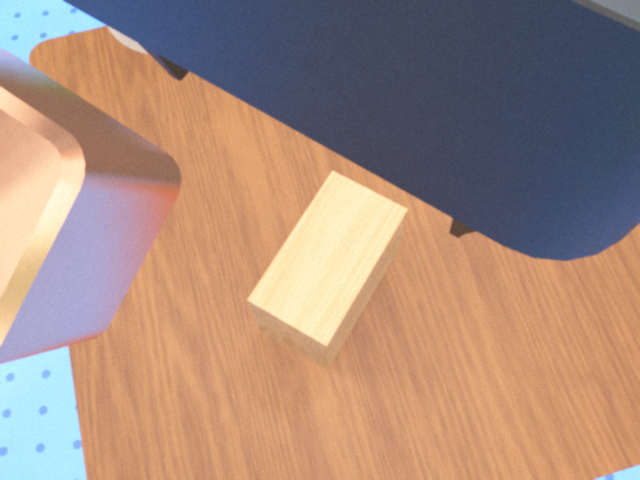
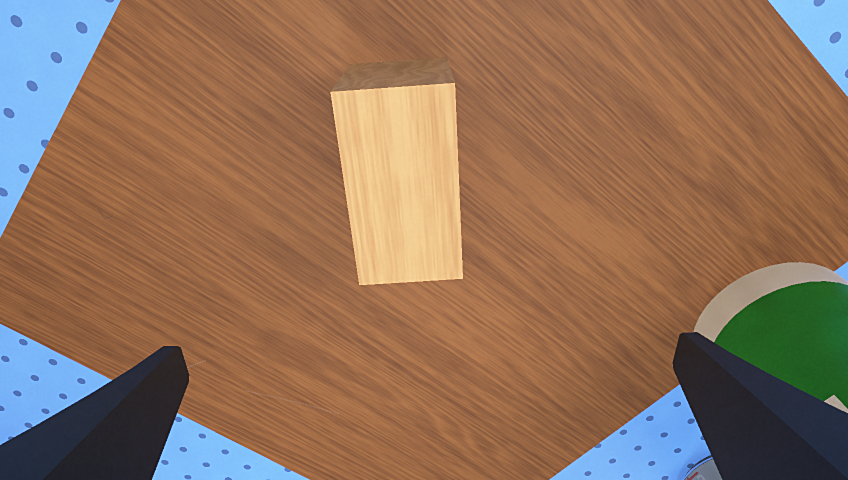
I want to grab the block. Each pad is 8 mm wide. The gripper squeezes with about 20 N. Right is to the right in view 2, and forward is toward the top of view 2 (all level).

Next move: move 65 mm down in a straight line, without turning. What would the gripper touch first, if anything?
Nothing
